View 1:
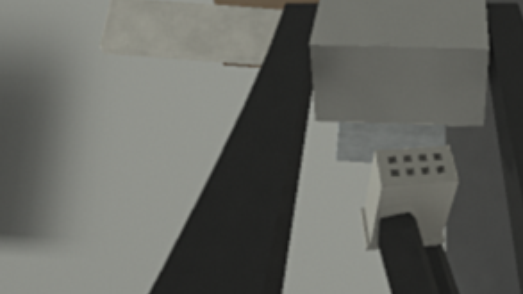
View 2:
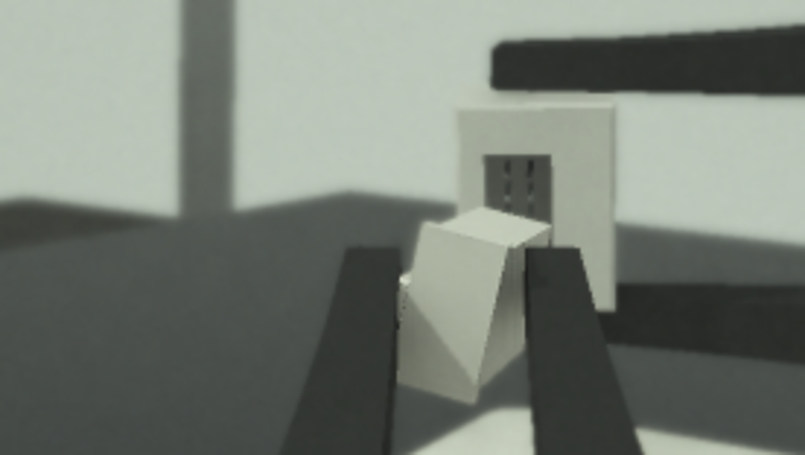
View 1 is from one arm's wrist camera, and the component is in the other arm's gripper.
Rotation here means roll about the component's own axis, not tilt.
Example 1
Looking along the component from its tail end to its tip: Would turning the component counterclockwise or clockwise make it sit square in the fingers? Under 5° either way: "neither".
Counterclockwise
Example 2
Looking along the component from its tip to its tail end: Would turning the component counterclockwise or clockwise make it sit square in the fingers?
Clockwise
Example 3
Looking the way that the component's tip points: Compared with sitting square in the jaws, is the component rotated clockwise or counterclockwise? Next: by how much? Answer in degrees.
Clockwise, 13°
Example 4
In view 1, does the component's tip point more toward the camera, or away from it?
Toward
